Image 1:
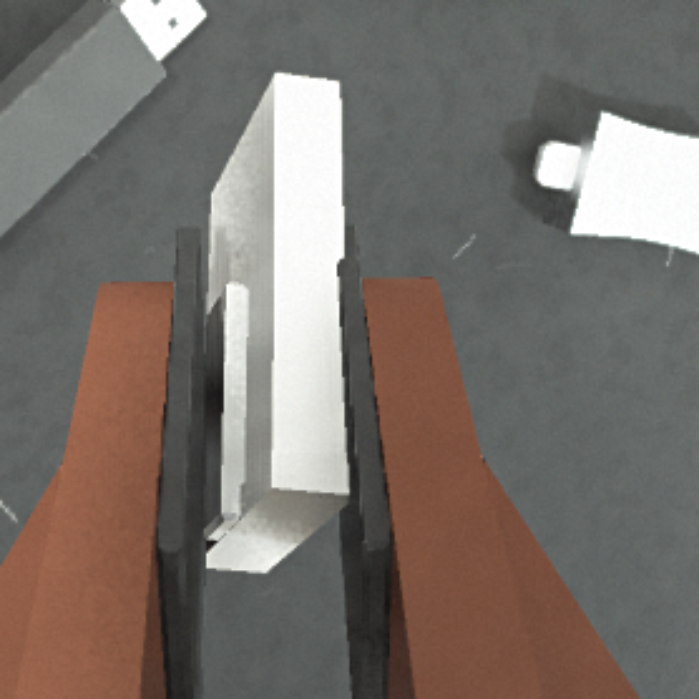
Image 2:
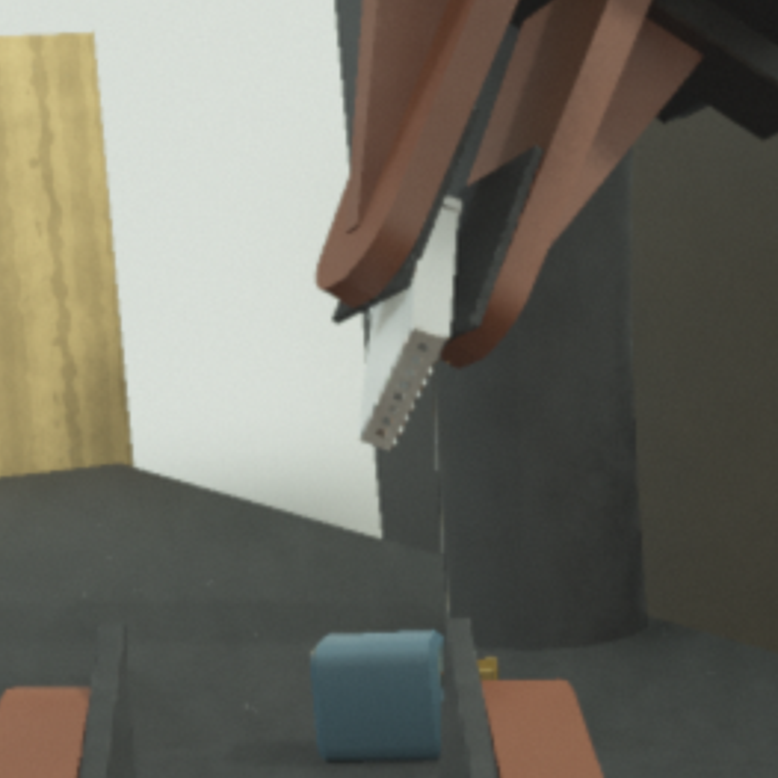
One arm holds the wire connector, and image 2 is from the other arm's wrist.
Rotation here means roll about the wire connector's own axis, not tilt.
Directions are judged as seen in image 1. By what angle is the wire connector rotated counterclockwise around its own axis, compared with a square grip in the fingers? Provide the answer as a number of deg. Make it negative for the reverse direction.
-15
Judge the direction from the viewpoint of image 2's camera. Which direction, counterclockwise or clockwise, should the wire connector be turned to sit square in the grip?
Clockwise
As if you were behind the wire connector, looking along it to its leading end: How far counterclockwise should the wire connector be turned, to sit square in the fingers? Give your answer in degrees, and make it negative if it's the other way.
15
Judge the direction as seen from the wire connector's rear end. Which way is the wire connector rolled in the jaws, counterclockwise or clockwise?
Clockwise
